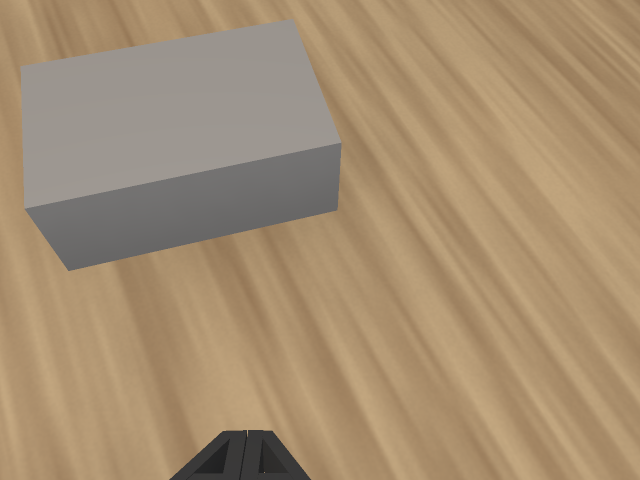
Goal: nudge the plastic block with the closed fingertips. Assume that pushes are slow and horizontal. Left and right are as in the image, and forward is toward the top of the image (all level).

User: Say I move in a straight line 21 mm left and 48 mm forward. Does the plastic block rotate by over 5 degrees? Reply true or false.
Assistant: true
